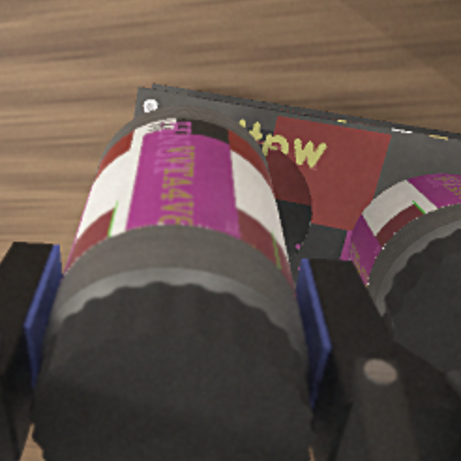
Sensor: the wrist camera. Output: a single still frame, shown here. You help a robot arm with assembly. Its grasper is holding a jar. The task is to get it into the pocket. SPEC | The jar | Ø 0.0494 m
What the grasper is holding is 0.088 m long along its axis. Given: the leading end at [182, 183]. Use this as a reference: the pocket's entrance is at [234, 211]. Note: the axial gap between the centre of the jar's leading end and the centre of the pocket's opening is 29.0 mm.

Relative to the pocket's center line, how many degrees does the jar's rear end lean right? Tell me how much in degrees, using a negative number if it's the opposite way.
7
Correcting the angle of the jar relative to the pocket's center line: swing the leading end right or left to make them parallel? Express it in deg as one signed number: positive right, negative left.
7
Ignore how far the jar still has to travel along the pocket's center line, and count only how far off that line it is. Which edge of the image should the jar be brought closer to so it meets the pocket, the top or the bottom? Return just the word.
bottom
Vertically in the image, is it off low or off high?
High
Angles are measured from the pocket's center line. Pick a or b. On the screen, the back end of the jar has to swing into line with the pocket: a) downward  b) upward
b
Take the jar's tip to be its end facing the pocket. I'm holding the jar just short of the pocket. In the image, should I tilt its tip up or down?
Down
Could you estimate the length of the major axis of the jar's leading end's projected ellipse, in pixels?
156
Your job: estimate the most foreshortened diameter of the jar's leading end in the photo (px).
137
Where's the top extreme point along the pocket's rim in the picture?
[238, 137]
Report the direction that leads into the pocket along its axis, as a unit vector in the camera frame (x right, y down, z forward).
[0.24, -0.28, 0.93]
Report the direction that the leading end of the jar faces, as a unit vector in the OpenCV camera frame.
[0.11, -0.55, 0.83]
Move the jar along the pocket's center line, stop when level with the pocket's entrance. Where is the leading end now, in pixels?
[194, 166]
